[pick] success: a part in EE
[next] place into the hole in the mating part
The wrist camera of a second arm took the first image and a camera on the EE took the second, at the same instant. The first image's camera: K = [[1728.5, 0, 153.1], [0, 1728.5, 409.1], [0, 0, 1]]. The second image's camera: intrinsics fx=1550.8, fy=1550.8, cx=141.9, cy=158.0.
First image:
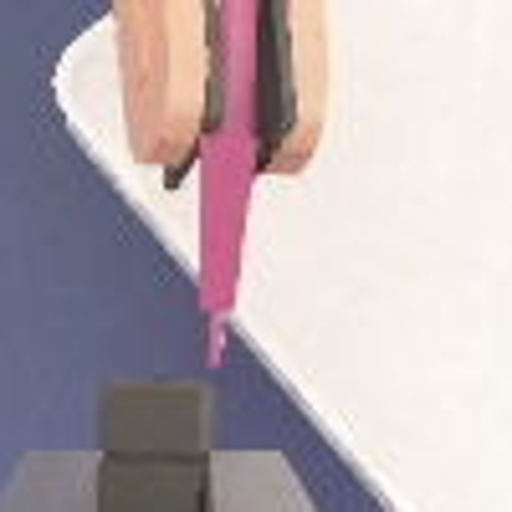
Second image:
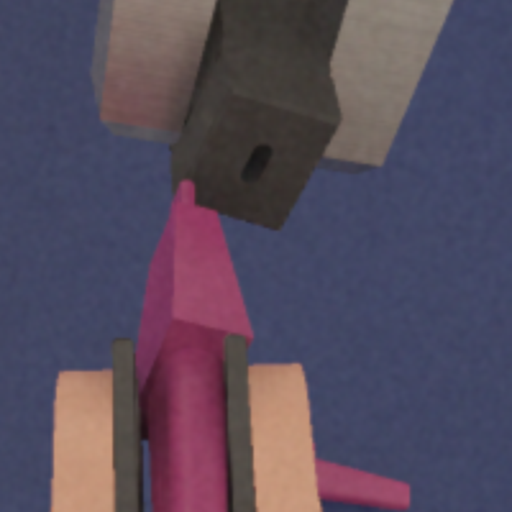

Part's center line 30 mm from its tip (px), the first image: [235, 51]
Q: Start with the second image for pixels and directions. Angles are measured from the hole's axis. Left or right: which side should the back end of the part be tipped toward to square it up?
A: Right
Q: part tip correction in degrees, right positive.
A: -2
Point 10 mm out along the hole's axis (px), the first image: [161, 277]
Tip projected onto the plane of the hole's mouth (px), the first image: [213, 383]
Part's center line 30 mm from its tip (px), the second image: [188, 482]
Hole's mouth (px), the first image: [158, 383]
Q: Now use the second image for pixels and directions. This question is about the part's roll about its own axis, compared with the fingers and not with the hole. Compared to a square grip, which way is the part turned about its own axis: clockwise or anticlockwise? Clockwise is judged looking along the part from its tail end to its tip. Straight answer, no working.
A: Clockwise
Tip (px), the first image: [213, 364]
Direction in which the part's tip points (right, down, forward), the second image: [0.01, -0.58, 0.82]
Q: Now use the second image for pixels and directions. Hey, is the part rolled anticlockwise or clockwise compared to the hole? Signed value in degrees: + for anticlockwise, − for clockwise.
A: 4
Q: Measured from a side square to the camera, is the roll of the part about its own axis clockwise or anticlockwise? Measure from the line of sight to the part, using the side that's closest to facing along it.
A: Clockwise
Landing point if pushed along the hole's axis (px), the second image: [180, 182]
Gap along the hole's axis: 2 mm
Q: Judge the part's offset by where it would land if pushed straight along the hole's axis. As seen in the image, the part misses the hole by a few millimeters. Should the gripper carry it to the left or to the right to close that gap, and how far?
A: To the right, 6 mm
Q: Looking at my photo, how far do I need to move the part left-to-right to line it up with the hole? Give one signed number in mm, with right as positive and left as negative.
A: +6 mm
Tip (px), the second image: [181, 197]
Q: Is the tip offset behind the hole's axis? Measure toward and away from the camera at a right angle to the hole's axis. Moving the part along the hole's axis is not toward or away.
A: Yes
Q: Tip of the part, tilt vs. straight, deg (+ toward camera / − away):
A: -2°
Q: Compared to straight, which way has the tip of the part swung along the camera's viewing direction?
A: Away from the camera
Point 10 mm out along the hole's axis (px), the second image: [268, 245]
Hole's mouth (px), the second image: [256, 164]
